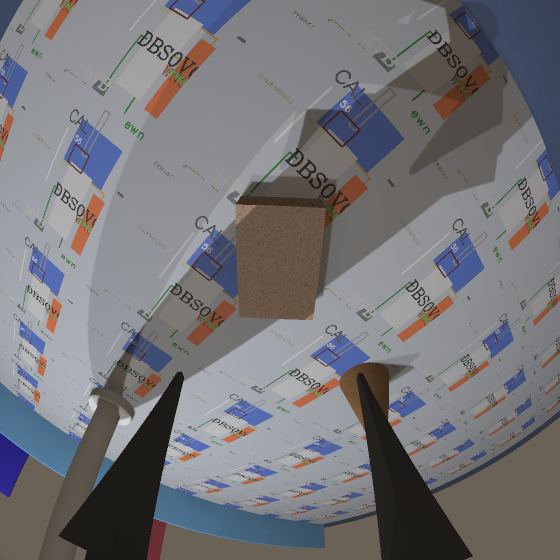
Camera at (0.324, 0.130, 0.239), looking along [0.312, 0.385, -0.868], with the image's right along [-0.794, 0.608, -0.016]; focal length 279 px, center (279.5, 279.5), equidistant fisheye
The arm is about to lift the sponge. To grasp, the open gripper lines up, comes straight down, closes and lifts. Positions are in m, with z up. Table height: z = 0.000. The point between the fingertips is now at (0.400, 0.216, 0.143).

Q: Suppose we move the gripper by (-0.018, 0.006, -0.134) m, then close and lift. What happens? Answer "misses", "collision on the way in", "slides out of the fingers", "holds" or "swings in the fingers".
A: collision on the way in
